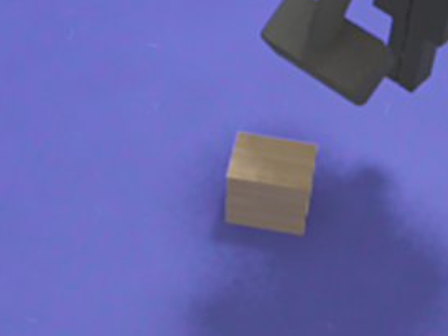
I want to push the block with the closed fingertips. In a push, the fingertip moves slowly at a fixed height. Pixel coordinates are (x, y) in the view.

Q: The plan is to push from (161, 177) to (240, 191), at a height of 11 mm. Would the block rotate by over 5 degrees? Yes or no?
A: No
